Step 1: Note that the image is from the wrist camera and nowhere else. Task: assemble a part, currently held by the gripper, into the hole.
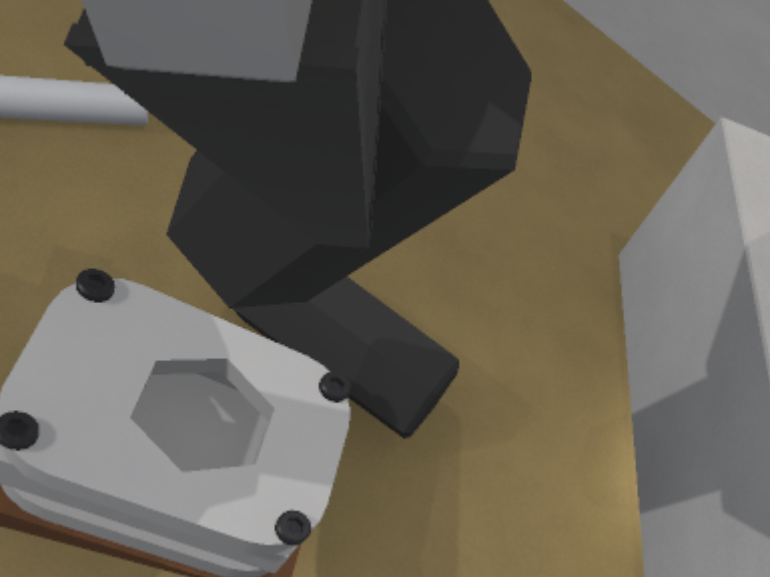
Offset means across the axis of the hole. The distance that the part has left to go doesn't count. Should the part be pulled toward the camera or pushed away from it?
pulled
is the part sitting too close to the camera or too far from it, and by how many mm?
too far from the camera, 3.6 mm
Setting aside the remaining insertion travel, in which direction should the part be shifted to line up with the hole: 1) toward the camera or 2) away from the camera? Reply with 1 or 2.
1
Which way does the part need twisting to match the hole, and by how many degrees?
Clockwise, 7°
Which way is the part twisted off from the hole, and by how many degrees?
Counterclockwise, 7°
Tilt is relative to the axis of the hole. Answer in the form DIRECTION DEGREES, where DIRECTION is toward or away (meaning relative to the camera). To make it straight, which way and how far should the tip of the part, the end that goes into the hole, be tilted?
toward 13
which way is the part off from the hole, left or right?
left
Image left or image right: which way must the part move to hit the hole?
Image right
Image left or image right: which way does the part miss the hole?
Image left
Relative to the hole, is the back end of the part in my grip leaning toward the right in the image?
Yes
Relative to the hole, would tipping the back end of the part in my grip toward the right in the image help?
No
